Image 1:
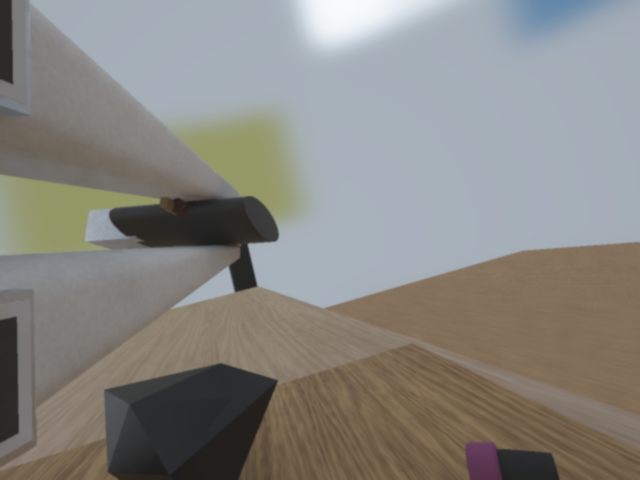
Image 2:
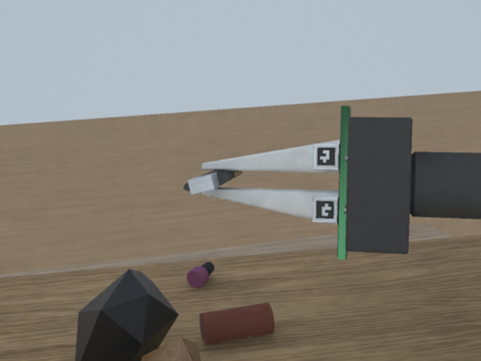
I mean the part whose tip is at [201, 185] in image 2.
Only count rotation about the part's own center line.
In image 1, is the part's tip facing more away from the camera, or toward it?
Away

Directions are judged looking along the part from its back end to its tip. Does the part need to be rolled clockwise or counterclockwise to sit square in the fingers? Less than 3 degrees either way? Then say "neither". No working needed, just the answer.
Counterclockwise

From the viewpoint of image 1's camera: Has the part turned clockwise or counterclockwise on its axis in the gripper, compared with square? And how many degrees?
15.0 degrees clockwise

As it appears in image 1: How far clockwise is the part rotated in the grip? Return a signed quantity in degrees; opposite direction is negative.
15.0
